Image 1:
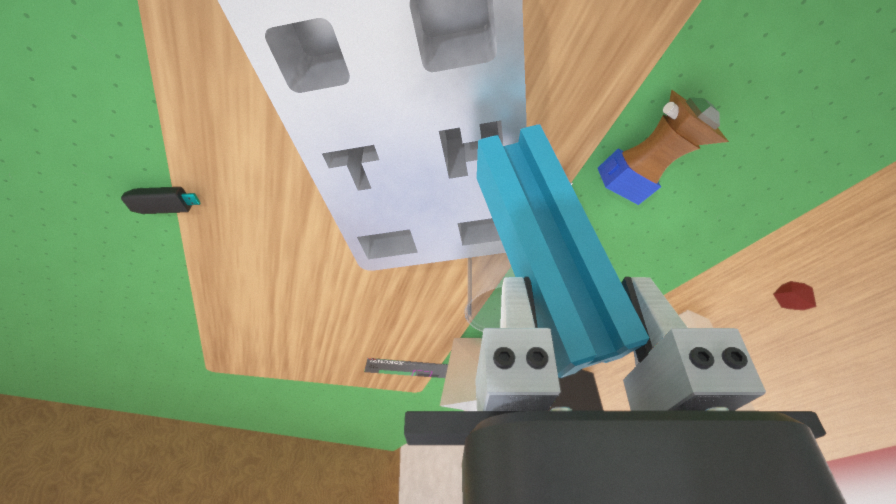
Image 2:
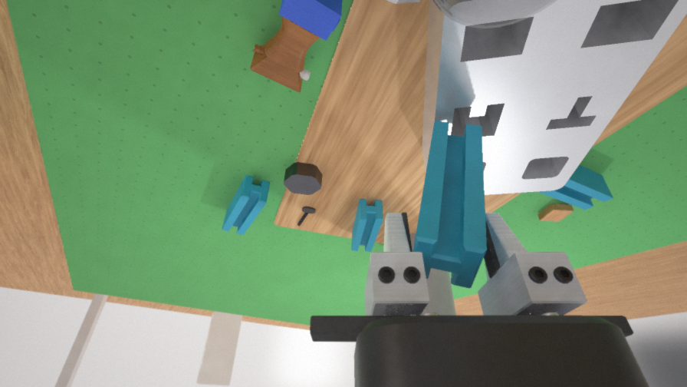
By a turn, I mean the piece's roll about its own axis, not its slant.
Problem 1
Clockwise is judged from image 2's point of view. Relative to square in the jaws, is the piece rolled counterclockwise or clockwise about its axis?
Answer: counterclockwise

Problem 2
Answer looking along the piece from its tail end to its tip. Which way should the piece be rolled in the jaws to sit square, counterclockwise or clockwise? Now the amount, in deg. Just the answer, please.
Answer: 2.4° clockwise

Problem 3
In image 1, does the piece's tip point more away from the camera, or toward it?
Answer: away

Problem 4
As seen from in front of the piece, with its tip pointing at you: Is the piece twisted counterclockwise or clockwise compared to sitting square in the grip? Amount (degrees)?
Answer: 2.4° clockwise
